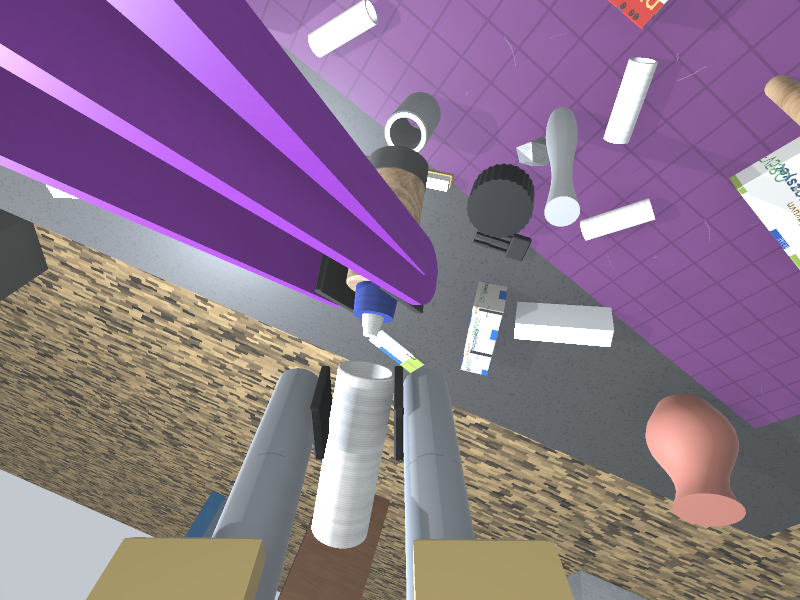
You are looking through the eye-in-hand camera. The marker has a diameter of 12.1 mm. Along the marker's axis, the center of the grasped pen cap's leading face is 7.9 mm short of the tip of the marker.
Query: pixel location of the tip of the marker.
(369, 335)

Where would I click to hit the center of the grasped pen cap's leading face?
(367, 369)

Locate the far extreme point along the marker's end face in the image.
(369, 337)

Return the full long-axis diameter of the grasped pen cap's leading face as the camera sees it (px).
59 px

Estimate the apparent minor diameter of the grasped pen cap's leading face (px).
18 px

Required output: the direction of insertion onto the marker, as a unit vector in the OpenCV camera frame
[0.15, -0.94, 0.30]

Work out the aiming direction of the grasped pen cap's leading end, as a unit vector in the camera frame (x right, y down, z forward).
[0.18, -0.97, -0.15]

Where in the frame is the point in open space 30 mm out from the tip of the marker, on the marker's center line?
(350, 453)

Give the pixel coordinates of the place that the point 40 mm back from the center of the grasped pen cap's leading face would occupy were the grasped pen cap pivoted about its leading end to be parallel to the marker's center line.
(341, 529)

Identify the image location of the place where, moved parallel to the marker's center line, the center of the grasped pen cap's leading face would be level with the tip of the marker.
(372, 341)

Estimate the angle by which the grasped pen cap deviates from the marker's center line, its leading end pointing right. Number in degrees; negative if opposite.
0.5

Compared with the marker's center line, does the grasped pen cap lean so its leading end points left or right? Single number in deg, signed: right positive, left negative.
0.5

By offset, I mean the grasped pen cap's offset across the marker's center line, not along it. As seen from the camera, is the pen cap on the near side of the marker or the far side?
far

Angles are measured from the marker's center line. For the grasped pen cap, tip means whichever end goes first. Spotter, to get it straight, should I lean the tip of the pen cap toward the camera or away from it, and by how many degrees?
Away from the camera, 26.1°

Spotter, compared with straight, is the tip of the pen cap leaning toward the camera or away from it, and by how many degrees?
Toward the camera, 26.1°
